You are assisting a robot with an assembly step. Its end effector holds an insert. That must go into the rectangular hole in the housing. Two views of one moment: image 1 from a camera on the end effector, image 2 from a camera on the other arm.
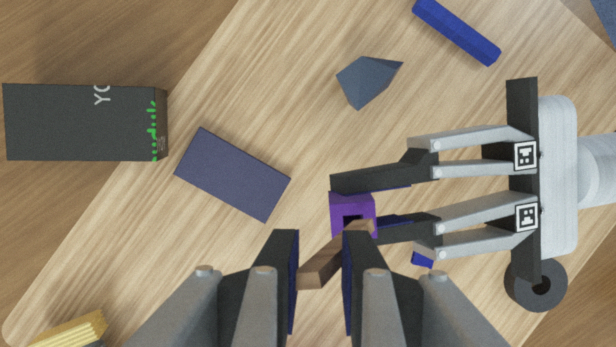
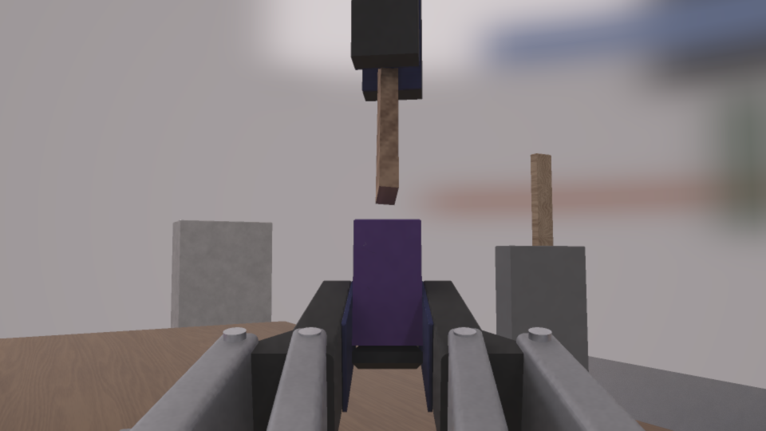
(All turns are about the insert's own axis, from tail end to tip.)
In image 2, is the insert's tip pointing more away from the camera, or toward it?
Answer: Toward

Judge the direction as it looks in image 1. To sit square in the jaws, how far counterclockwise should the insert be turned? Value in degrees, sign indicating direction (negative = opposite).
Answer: -13

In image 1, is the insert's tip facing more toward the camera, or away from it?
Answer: Away

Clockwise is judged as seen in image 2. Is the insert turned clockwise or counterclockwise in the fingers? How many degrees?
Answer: 13° clockwise

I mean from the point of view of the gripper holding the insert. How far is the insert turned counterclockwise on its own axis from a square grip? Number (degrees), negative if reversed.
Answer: 13
